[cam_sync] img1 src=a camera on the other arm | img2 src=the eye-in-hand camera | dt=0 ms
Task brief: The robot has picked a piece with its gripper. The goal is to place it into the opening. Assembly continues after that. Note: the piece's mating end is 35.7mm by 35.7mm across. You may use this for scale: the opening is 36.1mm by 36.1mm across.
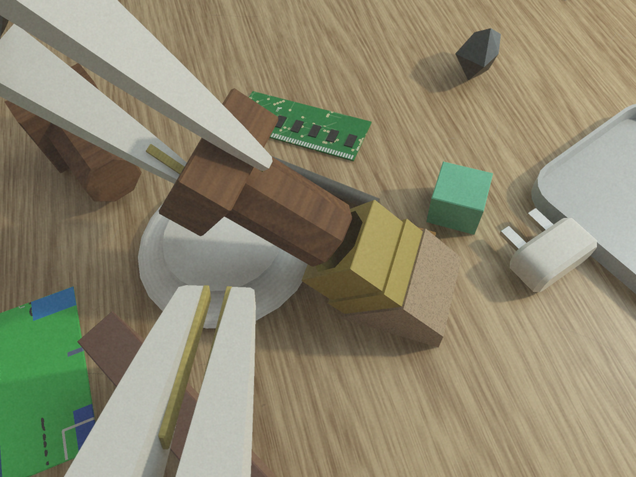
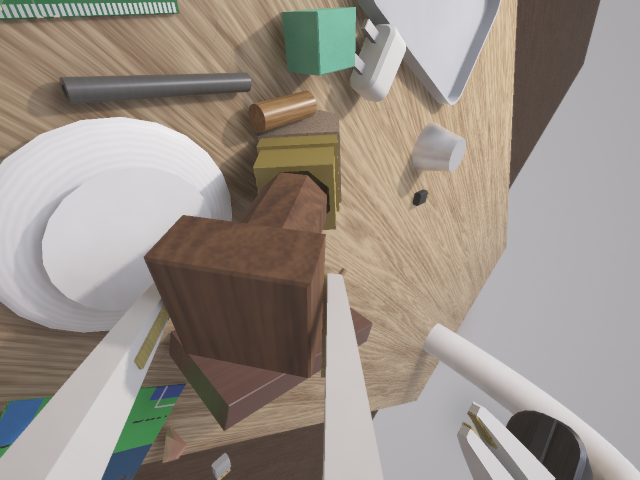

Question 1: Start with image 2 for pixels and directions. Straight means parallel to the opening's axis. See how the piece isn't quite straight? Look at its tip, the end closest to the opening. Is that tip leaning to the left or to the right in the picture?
Right
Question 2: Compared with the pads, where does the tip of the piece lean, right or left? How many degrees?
9 degrees right
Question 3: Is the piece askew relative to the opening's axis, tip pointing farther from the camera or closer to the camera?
Closer
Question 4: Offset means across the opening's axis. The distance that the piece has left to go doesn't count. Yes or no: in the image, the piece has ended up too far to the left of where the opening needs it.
Yes
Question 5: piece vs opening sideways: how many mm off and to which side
1.1 mm, left
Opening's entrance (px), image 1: (336, 240)
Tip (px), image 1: (332, 236)
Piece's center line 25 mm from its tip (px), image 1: (293, 213)
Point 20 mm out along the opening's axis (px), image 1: (308, 221)
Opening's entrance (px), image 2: (297, 200)
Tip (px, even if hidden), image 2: (295, 202)
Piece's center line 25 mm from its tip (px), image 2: (282, 228)
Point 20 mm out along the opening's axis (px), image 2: (294, 221)
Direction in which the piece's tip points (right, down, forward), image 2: [0.20, -0.62, 0.76]
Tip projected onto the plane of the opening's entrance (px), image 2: (295, 199)
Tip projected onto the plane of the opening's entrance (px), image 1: (336, 239)
